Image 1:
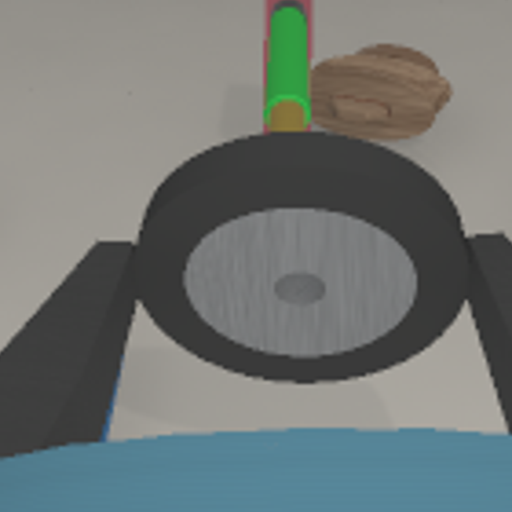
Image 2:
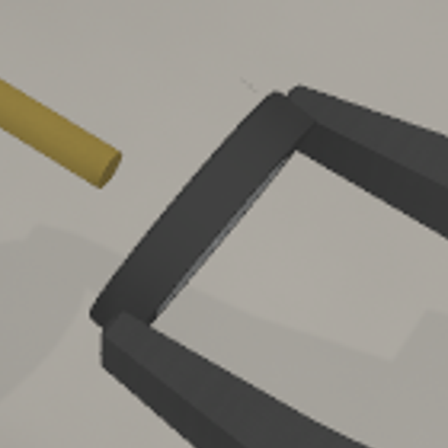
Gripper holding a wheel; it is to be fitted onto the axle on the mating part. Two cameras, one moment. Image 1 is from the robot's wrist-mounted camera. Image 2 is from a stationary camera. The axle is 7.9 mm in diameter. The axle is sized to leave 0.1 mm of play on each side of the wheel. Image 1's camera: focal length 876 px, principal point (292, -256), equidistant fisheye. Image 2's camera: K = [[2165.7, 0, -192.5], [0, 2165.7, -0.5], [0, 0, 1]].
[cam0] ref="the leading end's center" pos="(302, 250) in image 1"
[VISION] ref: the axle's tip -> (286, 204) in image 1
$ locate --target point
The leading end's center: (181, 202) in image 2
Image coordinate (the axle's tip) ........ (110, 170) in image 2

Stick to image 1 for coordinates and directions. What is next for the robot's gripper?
Tilt the wheel's rear end 2° right and 12° closer to the camera, pivoting on its leading end. Shift the wheel 2.7 mm left and 1.1 mm closer to the camera. Then push it straight on.
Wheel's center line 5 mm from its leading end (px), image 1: (301, 270)
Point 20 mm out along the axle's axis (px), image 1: (285, 265)
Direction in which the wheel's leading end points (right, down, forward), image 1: [0.04, -0.21, 0.98]
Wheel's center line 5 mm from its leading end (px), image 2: (203, 220)
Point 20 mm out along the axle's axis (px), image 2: (204, 228)
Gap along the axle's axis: 13.6 mm
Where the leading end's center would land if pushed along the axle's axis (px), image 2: (117, 164)
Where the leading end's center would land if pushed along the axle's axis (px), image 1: (301, 210)
